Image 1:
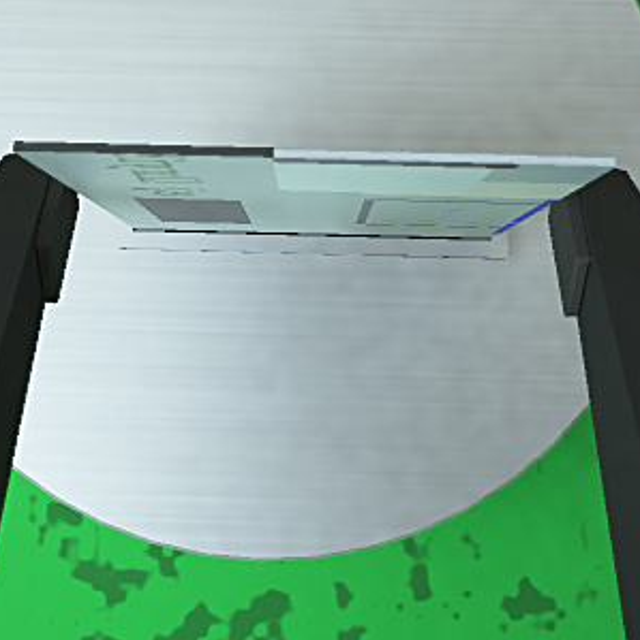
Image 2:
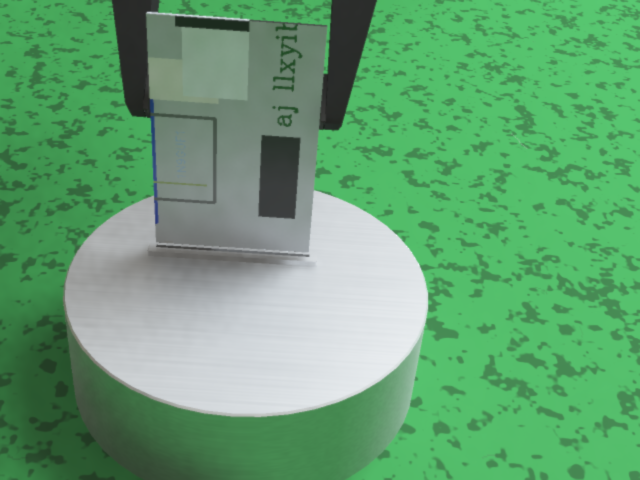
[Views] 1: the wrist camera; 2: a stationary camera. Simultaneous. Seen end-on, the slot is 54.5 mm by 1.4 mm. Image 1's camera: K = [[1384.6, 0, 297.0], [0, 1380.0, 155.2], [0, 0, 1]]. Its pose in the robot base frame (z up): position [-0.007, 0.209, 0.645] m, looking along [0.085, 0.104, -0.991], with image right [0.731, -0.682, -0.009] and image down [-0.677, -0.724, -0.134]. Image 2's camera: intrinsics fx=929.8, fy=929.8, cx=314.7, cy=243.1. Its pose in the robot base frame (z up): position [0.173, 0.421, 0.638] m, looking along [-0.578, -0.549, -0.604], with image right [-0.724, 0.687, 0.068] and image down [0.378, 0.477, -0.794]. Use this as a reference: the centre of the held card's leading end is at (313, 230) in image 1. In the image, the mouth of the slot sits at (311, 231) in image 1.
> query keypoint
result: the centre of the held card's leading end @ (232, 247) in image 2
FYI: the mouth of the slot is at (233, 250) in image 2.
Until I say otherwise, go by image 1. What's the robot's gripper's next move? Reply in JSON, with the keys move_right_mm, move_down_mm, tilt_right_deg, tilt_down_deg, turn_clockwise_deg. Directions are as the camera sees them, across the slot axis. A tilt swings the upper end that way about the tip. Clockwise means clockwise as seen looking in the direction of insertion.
{"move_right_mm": -0.2, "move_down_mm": 0.0, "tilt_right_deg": 0, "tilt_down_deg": 0, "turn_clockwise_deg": 0}
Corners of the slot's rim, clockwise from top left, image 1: (139, 222), (484, 231), (484, 240), (139, 231)
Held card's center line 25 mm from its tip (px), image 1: (313, 215)
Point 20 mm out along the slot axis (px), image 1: (311, 219)
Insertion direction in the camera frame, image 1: [0.01, 0.13, 0.99]
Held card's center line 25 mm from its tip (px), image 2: (233, 188)
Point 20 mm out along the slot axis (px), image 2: (234, 204)
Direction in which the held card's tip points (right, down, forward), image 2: [-0.07, 0.79, 0.60]
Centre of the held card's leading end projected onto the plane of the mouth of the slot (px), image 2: (232, 250)
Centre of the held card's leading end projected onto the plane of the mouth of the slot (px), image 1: (313, 231)
